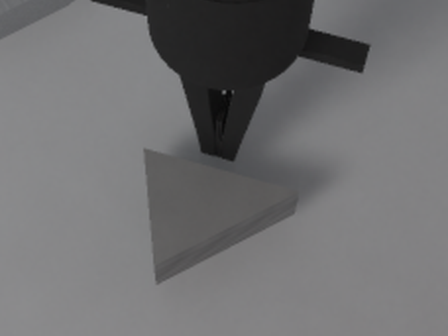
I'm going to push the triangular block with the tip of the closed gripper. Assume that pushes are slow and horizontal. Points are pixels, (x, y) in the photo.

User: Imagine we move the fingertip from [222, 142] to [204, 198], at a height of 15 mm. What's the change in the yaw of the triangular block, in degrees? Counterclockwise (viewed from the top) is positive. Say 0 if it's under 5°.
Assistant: 0
